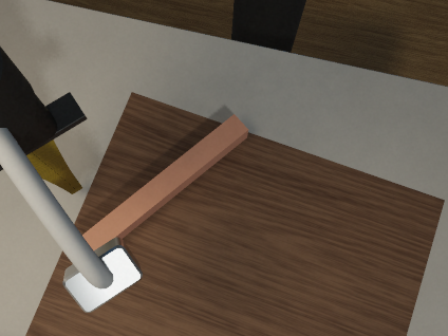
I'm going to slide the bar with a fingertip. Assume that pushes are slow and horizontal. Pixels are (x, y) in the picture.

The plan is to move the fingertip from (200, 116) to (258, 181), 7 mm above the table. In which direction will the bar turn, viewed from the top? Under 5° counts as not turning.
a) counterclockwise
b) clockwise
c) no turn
b
